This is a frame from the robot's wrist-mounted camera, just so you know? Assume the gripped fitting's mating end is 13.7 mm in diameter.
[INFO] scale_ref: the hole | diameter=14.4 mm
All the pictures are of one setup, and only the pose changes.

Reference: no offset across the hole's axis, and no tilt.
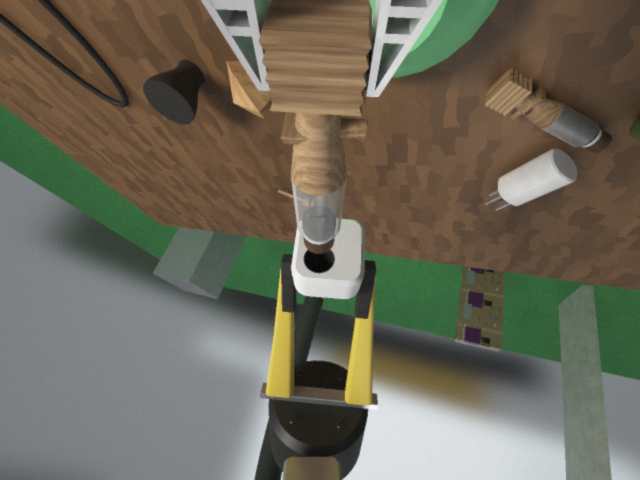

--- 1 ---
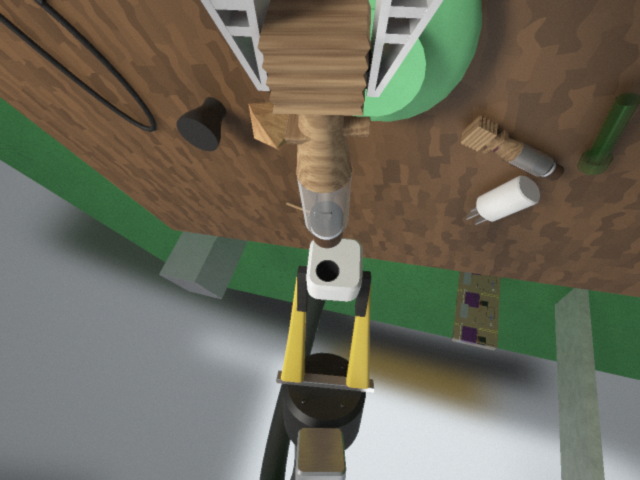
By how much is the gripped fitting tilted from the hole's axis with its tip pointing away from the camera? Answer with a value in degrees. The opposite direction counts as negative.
2

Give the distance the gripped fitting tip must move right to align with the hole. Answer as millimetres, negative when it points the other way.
1.0

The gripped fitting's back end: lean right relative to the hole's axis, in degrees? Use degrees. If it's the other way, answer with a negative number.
-3

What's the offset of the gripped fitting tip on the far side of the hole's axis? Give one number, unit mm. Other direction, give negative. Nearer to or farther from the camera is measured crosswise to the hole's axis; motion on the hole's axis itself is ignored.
-10.4

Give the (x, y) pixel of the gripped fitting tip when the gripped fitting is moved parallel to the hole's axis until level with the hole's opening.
[325, 285]

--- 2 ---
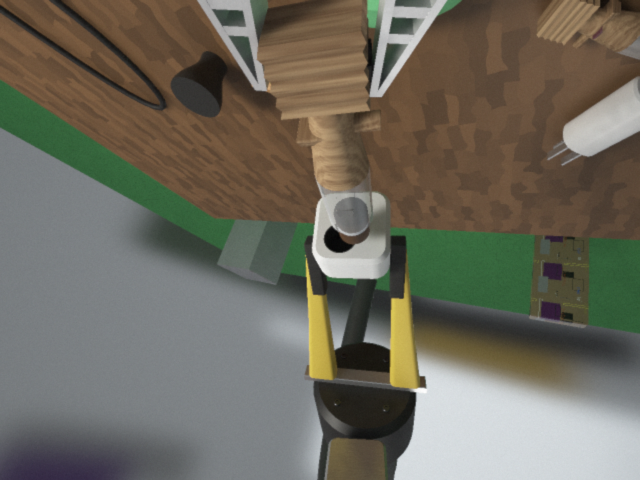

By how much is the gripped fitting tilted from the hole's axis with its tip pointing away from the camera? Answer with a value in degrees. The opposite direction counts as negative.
0

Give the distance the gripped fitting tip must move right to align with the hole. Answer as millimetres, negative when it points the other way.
-7.2

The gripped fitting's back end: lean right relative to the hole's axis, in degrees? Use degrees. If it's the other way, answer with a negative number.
0

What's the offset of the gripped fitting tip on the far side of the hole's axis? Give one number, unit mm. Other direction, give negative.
-1.5

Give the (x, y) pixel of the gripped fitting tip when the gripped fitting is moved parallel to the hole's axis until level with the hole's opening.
[355, 236]

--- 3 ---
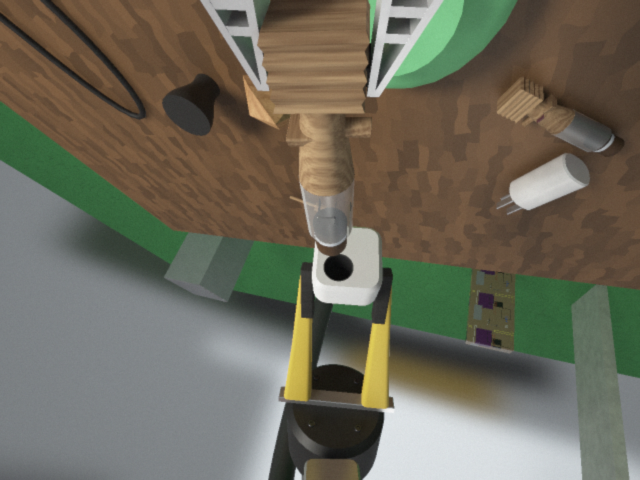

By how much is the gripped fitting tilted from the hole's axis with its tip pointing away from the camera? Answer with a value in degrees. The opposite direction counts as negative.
0

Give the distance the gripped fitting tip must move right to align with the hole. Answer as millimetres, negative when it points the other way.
3.9

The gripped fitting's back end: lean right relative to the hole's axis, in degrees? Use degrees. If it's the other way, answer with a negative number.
-2

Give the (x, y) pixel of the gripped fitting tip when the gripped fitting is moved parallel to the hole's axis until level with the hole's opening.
[331, 267]

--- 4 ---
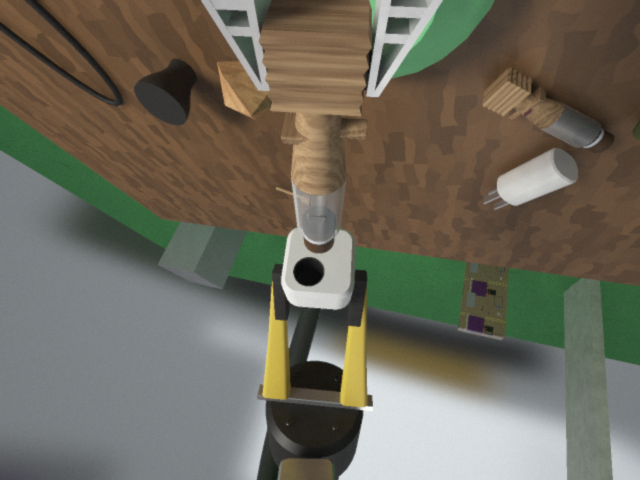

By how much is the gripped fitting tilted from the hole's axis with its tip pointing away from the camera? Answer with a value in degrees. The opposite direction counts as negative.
-2

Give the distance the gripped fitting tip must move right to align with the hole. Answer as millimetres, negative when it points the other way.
-6.1

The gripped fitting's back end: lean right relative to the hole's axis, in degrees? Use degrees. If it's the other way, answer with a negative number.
1

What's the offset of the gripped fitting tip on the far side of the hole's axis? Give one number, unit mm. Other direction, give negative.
6.2

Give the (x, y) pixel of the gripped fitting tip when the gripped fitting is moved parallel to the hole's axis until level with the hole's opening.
[319, 258]

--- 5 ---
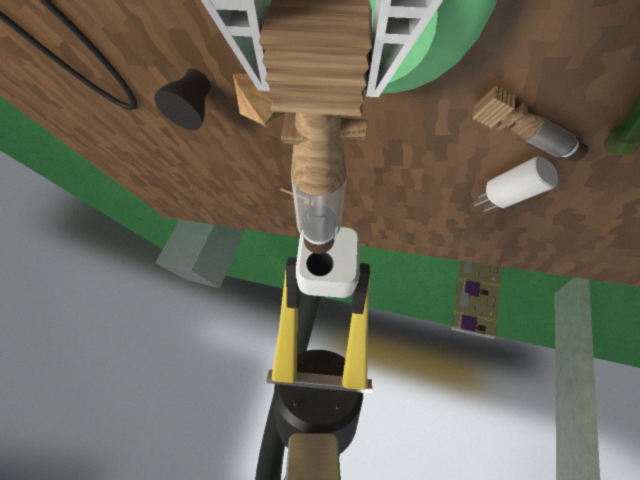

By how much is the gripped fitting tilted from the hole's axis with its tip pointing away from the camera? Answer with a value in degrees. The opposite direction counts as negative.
-2

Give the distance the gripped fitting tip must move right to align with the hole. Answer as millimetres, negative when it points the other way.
0.4

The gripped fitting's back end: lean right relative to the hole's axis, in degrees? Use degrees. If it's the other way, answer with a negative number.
0

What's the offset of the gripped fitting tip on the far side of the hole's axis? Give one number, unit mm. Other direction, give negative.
-5.3

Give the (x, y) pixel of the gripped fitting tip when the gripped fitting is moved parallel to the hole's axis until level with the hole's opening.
[319, 272]
